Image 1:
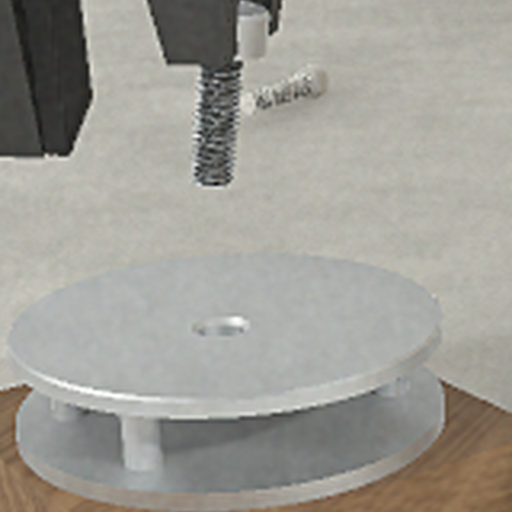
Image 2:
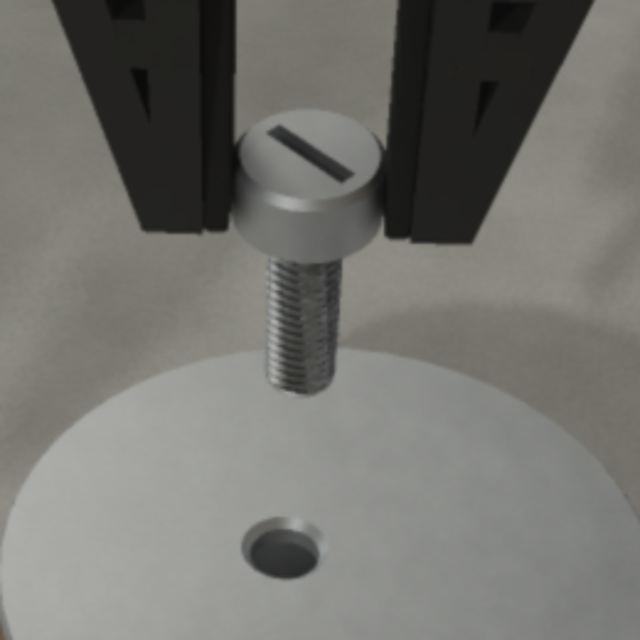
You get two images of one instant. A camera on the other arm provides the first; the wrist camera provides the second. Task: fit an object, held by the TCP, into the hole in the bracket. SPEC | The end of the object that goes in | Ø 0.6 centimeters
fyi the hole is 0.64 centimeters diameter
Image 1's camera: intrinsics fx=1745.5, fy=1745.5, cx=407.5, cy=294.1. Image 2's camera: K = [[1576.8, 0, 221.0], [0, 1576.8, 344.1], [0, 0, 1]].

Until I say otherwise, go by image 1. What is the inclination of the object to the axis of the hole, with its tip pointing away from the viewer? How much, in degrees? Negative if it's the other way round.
3
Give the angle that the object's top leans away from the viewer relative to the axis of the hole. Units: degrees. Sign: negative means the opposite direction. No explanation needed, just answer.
-3
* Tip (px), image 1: (210, 181)
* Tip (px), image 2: (299, 373)
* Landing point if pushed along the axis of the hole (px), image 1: (219, 324)
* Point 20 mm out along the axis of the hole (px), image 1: (212, 184)
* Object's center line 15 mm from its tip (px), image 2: (305, 241)
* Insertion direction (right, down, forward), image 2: [0.00, 0.79, 0.62]
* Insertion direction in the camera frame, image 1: [0.02, 0.95, 0.32]
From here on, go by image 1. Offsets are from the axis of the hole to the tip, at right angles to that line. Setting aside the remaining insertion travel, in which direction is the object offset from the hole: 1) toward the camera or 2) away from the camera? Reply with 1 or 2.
2
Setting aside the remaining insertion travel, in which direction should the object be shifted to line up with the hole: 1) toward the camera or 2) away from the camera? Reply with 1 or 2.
1
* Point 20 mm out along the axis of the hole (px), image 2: (291, 377)
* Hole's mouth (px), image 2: (284, 547)
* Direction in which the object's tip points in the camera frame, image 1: [-0.12, 0.93, 0.35]
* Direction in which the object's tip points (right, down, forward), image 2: [0.01, 0.69, 0.73]
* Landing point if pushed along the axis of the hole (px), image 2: (292, 544)
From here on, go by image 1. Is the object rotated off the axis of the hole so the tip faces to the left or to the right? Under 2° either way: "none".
Left
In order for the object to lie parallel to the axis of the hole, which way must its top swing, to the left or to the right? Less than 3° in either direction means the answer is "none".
Left
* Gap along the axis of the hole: 20.2 mm
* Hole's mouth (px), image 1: (220, 326)
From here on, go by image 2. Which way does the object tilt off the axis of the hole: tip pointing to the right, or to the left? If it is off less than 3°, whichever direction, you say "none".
none
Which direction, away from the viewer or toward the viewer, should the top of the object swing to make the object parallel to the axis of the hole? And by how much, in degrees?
9° away
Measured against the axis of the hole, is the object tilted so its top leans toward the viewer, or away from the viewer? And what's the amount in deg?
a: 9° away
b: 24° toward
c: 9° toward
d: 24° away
c
